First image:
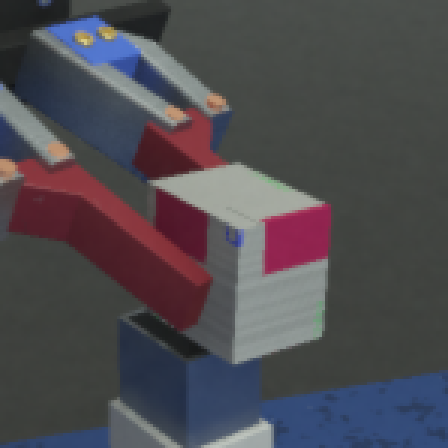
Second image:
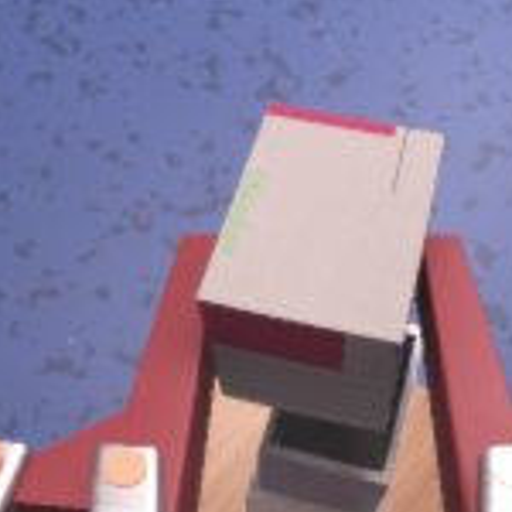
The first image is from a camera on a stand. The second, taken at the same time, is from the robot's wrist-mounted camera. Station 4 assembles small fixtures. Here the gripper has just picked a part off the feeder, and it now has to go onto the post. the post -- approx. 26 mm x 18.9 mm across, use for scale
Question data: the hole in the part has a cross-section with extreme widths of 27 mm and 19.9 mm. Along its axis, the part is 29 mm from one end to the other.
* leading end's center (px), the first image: [231, 323]
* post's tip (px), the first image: [188, 325]
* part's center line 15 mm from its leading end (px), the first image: [235, 257]
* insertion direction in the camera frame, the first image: [-0.01, 0.95, 0.31]
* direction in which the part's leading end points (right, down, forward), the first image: [-0.06, 0.96, 0.27]
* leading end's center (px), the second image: [327, 322]
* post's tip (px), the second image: [346, 388]
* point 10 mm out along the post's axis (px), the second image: [352, 360]
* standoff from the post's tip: 2.4 mm
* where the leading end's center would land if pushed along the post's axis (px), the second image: [326, 329]
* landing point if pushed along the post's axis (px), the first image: [231, 334]

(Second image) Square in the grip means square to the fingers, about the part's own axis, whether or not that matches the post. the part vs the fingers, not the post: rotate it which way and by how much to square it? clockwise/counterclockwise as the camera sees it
counterclockwise, 14°

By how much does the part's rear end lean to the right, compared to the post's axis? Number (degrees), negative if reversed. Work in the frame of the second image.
-4

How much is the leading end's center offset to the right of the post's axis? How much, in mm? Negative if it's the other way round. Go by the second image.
-4.5

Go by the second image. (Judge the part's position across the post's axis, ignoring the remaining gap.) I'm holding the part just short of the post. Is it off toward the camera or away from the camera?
It's off away from the camera.

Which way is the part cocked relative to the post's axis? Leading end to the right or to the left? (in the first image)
left

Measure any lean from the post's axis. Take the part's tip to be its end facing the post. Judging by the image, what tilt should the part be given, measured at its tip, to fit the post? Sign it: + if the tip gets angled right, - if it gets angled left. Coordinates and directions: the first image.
3°
